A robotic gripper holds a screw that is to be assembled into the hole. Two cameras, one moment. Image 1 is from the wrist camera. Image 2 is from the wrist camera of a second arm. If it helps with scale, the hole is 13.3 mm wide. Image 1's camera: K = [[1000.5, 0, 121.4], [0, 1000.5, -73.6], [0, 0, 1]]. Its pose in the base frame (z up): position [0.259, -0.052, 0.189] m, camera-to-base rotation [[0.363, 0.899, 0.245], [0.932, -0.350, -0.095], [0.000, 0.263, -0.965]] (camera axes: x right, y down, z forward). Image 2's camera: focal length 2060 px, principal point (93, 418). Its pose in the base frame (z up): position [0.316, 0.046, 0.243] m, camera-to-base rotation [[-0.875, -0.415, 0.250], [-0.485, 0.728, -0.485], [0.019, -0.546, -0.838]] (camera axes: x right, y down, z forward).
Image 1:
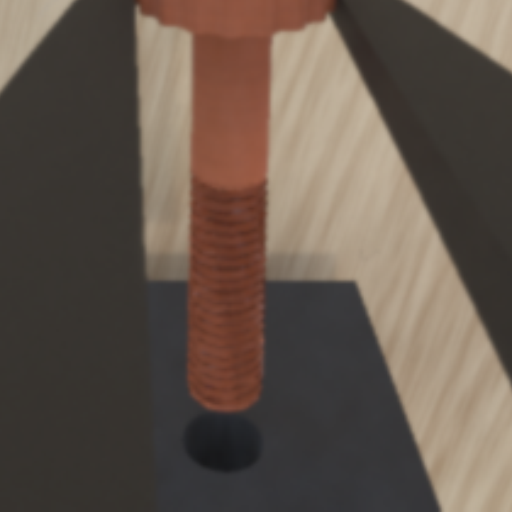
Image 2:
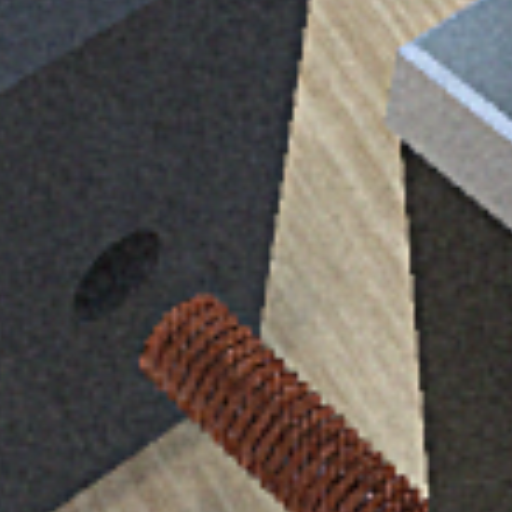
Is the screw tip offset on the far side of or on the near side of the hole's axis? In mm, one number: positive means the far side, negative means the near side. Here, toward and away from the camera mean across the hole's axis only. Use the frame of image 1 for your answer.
0.0
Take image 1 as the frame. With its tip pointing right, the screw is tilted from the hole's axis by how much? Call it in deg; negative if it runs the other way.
+1
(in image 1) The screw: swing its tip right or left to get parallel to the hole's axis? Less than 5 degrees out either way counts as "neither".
neither
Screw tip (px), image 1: (224, 386)
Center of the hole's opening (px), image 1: (222, 440)
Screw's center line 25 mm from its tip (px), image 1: (227, 249)
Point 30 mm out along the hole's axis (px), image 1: (227, 280)
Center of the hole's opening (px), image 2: (117, 275)
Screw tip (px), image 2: (176, 333)
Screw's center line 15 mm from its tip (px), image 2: (267, 419)
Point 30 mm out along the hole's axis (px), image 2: (295, 447)
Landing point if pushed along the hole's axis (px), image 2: (117, 275)
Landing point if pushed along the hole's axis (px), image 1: (222, 440)
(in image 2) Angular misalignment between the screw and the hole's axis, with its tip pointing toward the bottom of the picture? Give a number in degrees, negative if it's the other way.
0
